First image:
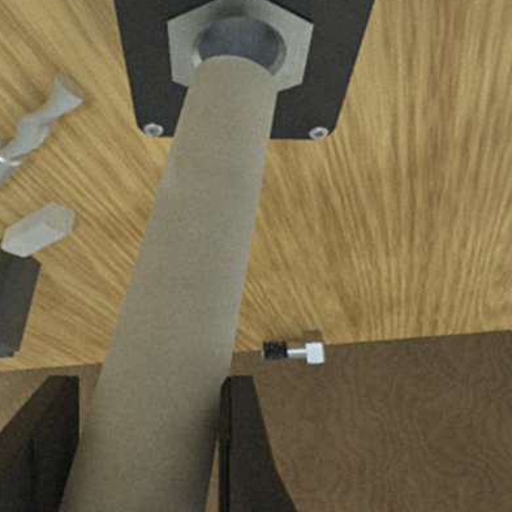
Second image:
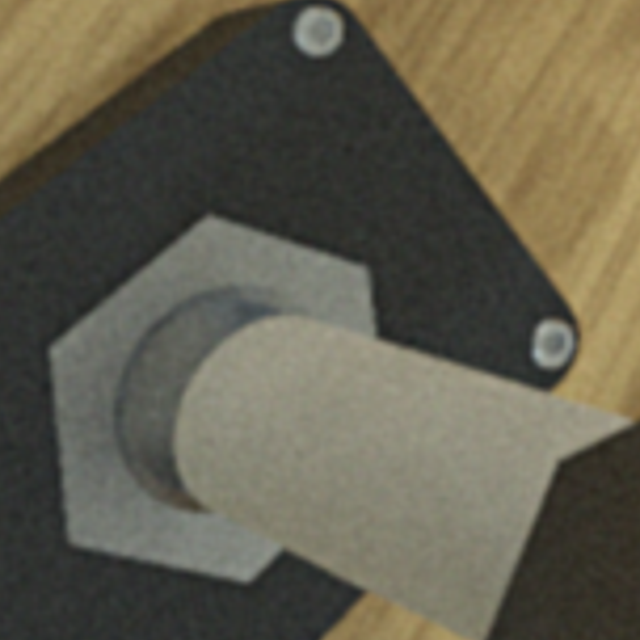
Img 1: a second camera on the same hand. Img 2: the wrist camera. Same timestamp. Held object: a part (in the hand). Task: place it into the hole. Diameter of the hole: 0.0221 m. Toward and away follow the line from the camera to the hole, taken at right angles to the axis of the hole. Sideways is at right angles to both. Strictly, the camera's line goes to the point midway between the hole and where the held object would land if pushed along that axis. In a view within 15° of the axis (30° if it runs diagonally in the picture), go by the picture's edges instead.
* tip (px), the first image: (234, 85)
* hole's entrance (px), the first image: (238, 54)
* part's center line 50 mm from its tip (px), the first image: (188, 278)
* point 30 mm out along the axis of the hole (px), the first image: (240, 143)
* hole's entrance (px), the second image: (228, 396)
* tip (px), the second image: (269, 415)
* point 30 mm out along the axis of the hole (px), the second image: (323, 428)
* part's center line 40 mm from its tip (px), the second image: (478, 499)
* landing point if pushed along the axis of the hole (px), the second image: (235, 404)
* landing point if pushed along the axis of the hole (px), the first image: (234, 54)
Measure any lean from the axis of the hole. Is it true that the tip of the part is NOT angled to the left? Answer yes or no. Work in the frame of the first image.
yes
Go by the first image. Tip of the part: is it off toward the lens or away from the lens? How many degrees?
Toward the lens, 3°
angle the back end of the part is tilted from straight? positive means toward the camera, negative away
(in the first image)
-3°
